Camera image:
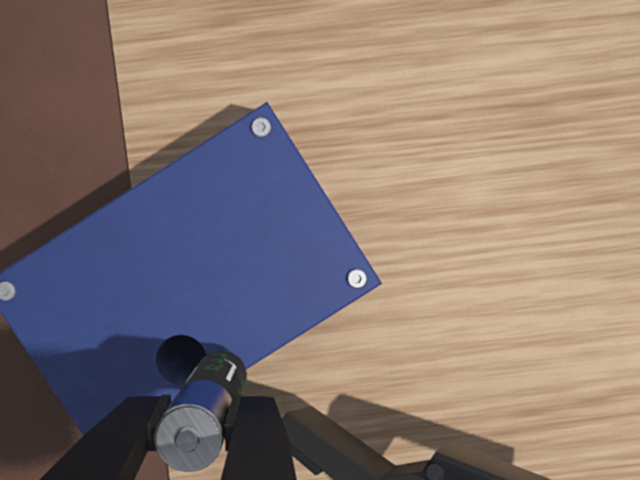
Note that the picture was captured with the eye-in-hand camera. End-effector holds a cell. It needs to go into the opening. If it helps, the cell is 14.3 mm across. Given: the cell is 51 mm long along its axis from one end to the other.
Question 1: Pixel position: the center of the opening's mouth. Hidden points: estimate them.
(181, 359)

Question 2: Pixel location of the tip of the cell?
(221, 375)

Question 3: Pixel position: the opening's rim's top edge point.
(181, 334)

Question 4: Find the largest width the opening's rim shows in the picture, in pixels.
51

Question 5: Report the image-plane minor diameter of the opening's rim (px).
50

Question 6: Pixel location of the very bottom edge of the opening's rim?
(181, 385)

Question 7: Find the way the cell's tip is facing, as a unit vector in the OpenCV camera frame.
[-0.01, -0.06, 1.00]

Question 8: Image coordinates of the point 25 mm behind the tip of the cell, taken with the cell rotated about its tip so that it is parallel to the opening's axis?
(207, 402)

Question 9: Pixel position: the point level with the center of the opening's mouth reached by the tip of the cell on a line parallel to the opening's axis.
(225, 368)

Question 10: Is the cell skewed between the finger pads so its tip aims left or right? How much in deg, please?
0 degrees

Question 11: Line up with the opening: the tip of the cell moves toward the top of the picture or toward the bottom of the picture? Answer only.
Up

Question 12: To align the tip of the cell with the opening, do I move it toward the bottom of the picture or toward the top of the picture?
Up

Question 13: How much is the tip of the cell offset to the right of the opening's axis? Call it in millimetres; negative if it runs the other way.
12.8

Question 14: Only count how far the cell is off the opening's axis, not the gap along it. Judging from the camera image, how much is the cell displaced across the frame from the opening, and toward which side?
12.8 mm toward the right

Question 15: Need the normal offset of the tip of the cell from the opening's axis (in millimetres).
13.0
